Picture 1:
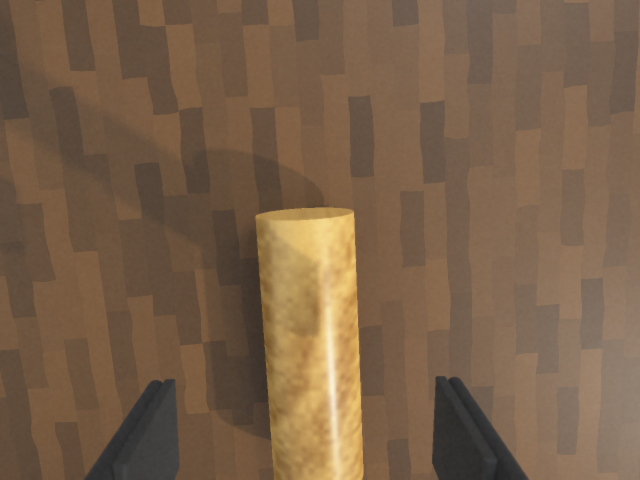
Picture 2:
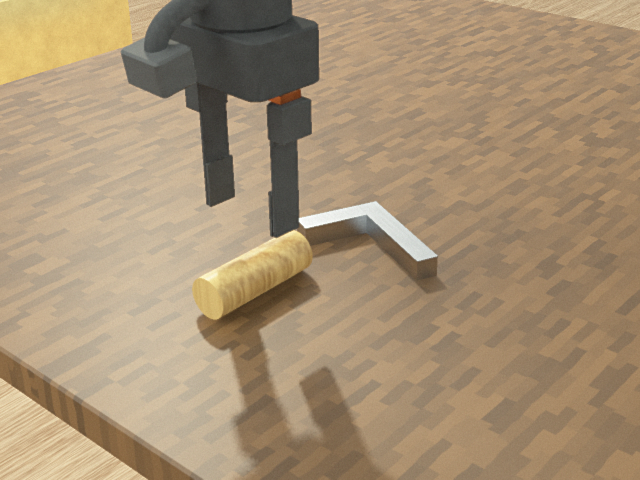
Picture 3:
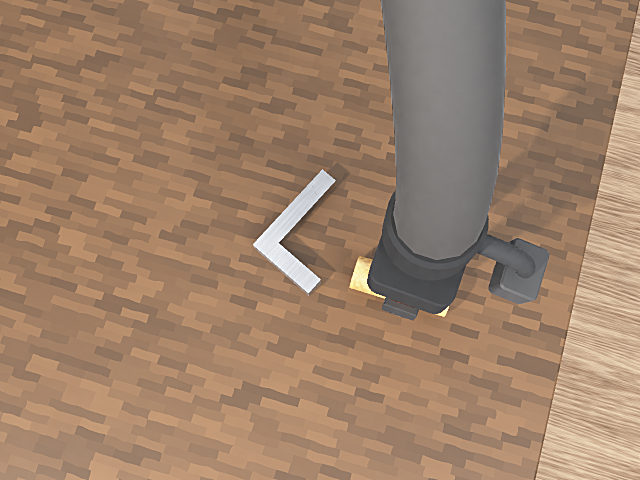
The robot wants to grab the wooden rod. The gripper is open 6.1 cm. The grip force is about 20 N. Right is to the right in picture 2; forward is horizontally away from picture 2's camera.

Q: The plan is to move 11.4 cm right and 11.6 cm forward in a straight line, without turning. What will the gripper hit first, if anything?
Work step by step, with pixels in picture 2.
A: Path of the gripper's tip: (251, 216) to (404, 147)
Height above the table: 6.3 cm to 6.3 cm
Nothing is in the way.
Answer: Nothing
